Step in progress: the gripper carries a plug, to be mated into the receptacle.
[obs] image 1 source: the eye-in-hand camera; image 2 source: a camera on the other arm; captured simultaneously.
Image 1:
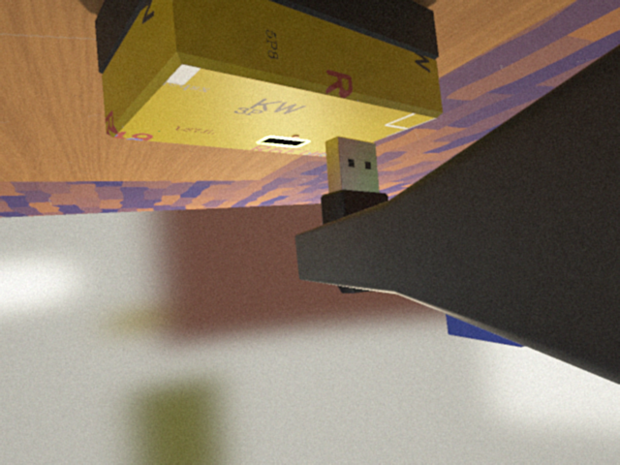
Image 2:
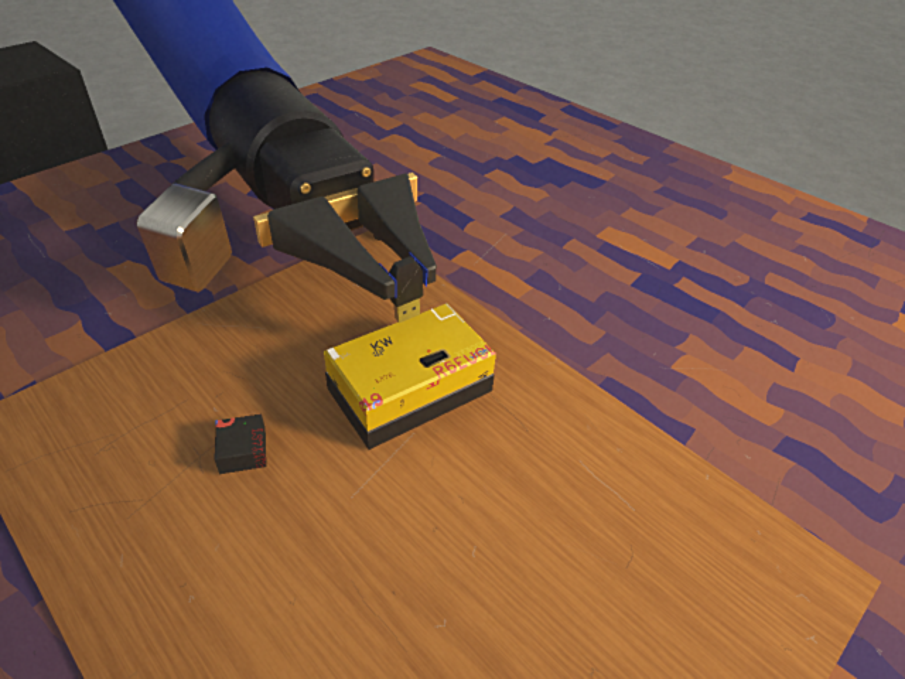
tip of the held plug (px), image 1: [350, 141]
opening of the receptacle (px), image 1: [283, 141]
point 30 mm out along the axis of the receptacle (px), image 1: [294, 250]
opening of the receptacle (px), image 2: [434, 358]
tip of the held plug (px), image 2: [407, 316]
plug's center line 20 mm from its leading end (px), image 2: [405, 285]
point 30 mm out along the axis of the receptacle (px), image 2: [436, 310]
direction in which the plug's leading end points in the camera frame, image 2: [-0.01, 0.71, 0.71]
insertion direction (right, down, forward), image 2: [-0.05, 0.72, 0.69]
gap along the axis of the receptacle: 7 mm
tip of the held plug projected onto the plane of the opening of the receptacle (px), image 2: [407, 327]
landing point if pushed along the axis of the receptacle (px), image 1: [347, 111]
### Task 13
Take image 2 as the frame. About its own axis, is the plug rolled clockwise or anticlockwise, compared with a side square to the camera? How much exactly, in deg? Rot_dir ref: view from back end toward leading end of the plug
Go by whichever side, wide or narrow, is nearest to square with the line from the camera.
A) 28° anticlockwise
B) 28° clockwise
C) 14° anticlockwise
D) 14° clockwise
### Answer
A
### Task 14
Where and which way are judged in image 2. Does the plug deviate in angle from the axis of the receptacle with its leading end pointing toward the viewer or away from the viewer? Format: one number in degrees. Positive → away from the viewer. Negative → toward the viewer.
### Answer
1
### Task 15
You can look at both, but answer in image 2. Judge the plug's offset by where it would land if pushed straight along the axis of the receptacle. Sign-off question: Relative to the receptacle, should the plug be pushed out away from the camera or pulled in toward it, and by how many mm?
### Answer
In toward the camera, 22 mm
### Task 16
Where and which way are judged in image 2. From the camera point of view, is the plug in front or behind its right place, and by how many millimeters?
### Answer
Behind, 22 mm
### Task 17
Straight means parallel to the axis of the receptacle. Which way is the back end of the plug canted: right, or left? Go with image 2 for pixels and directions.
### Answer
It's canted left.
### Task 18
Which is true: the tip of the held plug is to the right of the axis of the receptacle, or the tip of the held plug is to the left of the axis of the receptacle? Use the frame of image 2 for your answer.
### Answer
left
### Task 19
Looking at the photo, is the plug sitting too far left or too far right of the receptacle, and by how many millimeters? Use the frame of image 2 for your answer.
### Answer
Too far left, 14 mm
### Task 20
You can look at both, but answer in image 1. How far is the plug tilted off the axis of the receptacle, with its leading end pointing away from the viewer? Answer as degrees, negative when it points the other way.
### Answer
2
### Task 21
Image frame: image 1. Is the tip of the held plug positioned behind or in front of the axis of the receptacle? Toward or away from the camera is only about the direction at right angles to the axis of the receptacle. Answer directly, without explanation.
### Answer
in front
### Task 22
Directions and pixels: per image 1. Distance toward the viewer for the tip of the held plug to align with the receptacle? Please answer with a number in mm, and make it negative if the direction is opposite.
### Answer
-19
